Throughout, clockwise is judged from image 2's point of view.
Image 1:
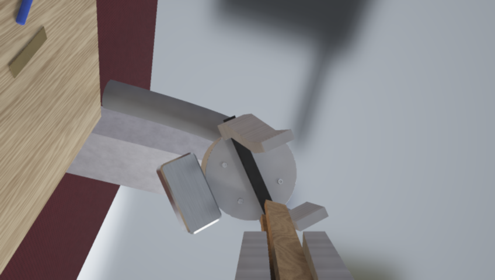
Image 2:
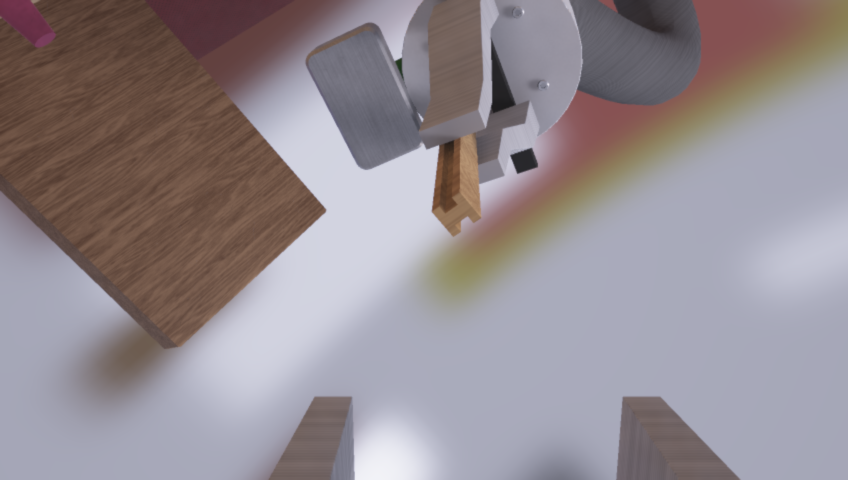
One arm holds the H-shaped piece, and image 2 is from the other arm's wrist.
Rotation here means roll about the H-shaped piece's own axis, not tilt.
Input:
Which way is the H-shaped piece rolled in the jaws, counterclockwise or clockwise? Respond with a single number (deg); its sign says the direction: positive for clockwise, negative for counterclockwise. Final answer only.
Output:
-15.3
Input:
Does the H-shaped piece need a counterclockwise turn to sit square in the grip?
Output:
no
